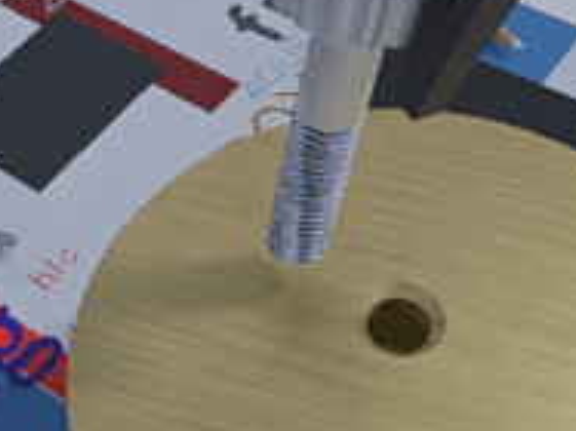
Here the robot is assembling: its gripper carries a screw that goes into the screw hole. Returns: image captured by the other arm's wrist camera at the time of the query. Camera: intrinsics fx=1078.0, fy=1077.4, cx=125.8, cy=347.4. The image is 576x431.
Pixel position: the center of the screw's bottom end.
(296, 243)
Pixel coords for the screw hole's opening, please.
(400, 318)
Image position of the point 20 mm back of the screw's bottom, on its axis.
(316, 159)
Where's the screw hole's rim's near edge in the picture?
(396, 346)
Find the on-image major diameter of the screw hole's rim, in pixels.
68
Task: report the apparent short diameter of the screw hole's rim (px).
54
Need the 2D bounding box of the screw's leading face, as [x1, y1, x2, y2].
[266, 219, 325, 266]
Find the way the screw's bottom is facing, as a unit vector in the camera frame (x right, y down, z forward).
[-0.02, 0.53, 0.85]
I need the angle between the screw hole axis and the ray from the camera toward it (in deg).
34
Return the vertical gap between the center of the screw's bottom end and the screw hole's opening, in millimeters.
9
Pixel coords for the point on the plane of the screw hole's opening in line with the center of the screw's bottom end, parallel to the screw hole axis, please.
(293, 273)
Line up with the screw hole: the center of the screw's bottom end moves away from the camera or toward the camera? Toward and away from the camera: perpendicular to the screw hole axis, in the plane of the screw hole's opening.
toward
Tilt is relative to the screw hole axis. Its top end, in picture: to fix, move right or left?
left
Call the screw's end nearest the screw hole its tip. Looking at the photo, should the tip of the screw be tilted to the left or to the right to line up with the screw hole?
To the right.
